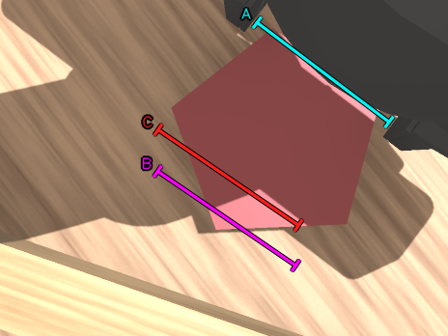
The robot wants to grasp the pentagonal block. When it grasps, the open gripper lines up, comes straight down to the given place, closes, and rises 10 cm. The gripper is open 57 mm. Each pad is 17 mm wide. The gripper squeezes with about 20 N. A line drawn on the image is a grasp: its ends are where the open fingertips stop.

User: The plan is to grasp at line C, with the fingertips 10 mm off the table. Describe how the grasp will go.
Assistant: A finger hits the pentagonal block on the way in.
